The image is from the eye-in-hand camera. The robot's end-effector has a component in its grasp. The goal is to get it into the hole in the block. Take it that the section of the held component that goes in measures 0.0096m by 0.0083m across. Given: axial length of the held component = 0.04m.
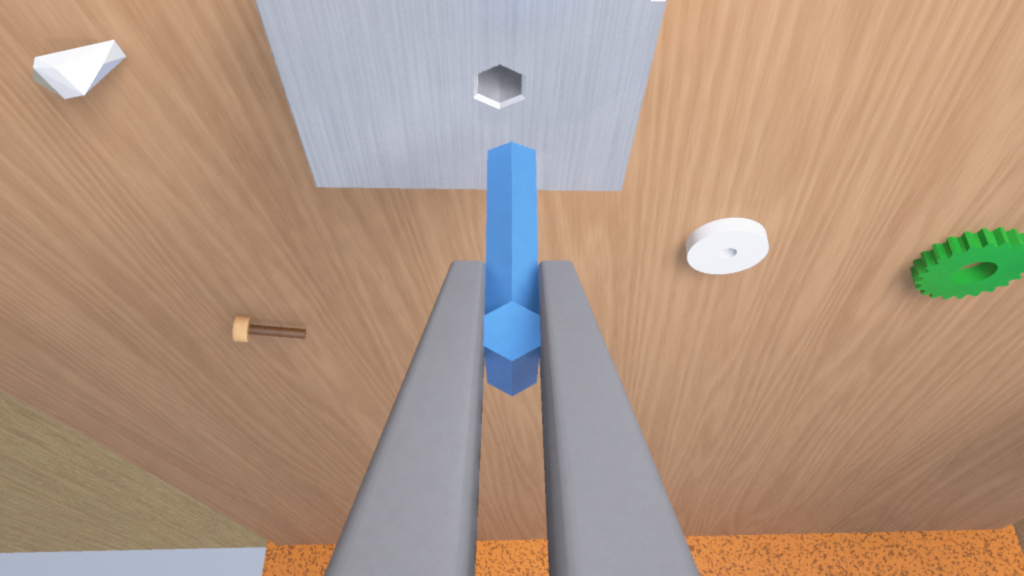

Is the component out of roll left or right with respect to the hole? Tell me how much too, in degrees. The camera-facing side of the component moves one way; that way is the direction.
Left, 1°

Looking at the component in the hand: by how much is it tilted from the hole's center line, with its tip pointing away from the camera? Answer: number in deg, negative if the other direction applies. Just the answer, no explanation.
-5

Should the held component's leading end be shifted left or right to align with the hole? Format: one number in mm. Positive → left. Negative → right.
2.3

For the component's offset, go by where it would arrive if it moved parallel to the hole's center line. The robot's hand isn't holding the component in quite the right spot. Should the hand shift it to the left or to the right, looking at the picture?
It should shift it to the left.

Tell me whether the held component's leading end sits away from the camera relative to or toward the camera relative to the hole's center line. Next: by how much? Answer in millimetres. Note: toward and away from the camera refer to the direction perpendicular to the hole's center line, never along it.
Toward, 3.8 mm

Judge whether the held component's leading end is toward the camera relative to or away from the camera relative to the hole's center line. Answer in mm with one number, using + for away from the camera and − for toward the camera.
-3.8

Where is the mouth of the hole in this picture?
(499, 87)

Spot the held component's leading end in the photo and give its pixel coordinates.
(511, 156)

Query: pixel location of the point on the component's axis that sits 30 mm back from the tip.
(511, 313)

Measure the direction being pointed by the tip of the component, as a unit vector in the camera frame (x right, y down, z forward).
[0.00, -0.90, 0.44]

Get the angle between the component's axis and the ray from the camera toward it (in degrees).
54°

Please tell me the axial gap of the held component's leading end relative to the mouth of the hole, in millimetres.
20.6 mm

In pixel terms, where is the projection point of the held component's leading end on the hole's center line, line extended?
(498, 170)

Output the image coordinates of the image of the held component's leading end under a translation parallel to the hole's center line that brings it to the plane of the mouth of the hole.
(511, 72)
